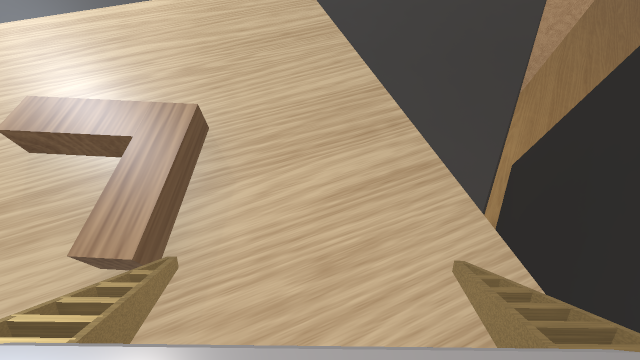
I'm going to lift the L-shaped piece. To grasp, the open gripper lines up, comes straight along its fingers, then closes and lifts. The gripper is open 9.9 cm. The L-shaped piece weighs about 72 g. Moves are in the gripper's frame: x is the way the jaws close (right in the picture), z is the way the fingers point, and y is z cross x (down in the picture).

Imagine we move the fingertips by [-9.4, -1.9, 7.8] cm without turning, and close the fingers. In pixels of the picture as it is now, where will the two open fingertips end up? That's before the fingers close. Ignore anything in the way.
[81, 157] and [244, 160]

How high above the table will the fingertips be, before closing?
1.0 cm

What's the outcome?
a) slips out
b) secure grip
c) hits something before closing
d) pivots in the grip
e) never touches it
b

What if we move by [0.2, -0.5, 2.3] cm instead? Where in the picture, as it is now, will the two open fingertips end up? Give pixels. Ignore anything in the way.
[208, 221] and [435, 224]

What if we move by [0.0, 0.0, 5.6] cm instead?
[228, 202] and [405, 205]

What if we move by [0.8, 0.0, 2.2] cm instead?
[222, 233] and [448, 236]
